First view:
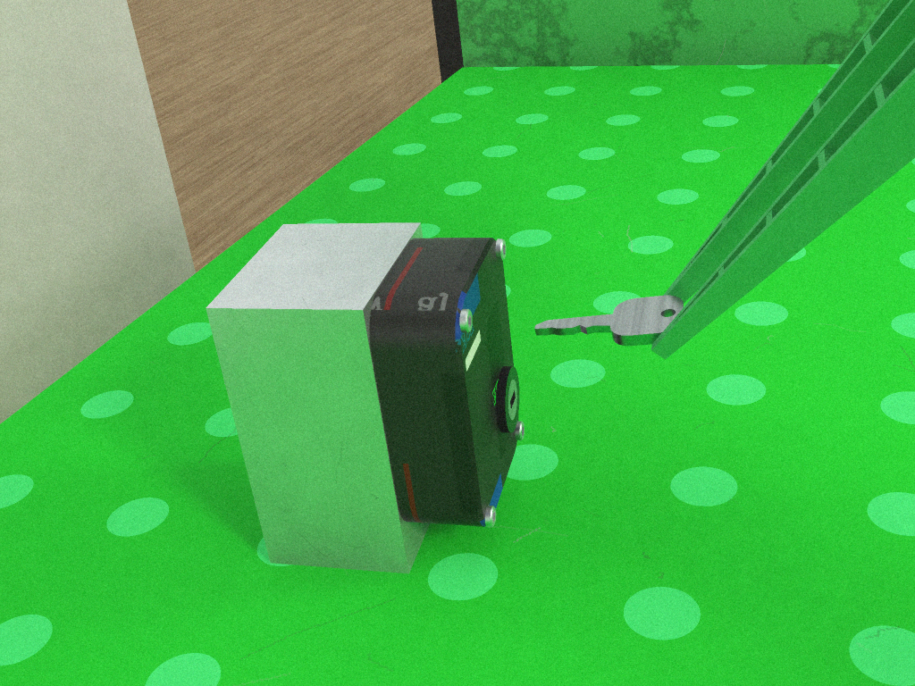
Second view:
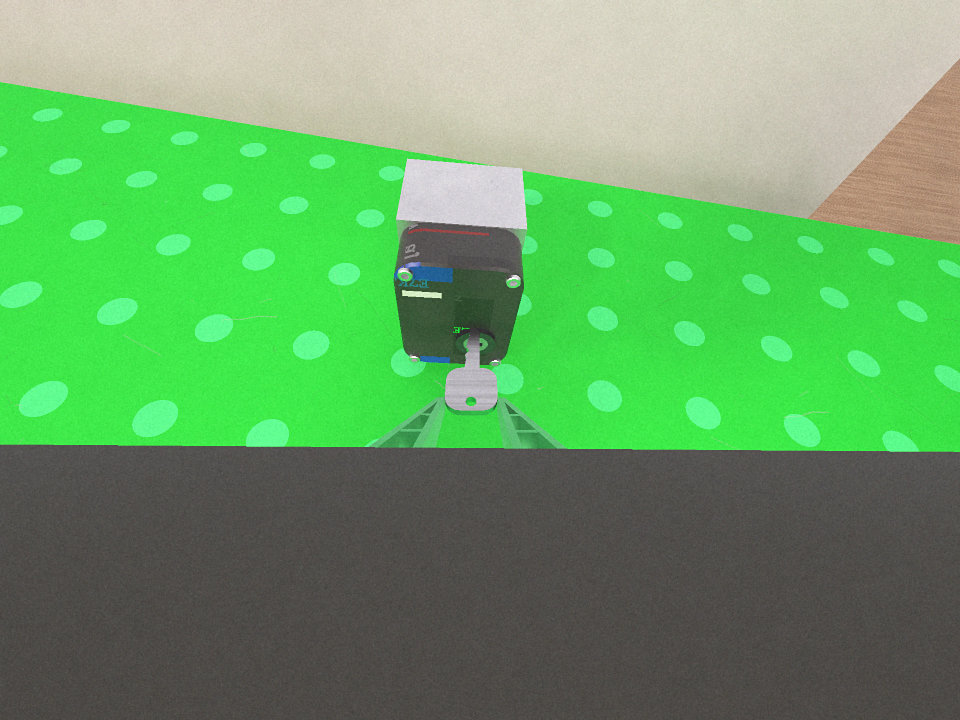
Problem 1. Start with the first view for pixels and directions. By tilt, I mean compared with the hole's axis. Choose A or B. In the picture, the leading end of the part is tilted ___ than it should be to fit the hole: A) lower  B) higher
A

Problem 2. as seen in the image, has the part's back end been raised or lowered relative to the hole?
it's been raised.

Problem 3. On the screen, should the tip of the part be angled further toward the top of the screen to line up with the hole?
Yes

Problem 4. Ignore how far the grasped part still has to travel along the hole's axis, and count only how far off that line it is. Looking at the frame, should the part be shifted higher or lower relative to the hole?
Lower

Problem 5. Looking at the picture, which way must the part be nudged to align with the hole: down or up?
Down

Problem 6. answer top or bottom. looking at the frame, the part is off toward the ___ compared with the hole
top

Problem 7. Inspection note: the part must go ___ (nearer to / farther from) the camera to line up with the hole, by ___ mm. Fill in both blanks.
Farther from, 16 mm

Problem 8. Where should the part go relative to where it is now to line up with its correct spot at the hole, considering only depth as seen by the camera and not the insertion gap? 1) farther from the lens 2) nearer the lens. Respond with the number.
1

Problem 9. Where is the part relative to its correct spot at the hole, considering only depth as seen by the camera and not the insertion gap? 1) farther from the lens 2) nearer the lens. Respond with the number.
2

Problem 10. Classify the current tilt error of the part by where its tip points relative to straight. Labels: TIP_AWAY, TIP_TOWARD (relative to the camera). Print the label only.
TIP_AWAY

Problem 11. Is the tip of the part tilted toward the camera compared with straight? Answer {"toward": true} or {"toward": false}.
{"toward": false}
